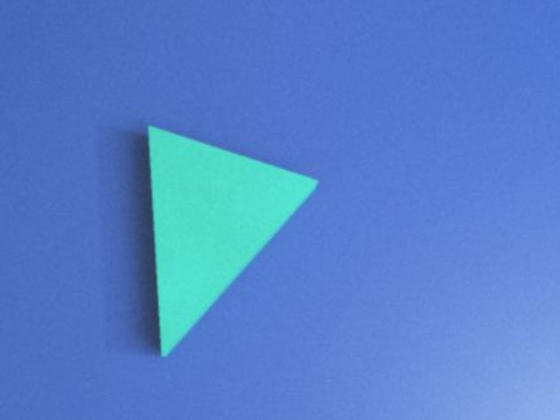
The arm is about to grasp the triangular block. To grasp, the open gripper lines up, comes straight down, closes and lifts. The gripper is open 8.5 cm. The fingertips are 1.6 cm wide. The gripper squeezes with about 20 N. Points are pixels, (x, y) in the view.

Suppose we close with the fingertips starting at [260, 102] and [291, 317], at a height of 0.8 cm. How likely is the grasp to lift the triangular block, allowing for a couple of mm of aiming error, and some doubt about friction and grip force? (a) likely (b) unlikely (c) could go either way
c
